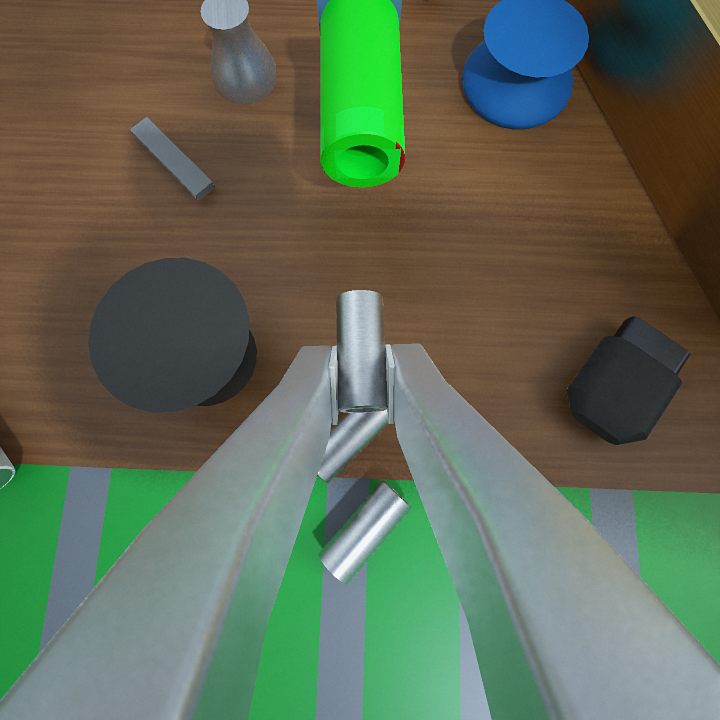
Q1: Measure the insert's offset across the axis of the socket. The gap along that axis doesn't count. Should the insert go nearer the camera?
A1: Yes
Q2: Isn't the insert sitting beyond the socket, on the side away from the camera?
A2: Yes
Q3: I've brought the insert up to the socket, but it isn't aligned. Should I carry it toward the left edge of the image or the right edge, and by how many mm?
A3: The right edge, 1.7 mm
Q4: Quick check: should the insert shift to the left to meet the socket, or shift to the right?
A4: It should shift to the right.
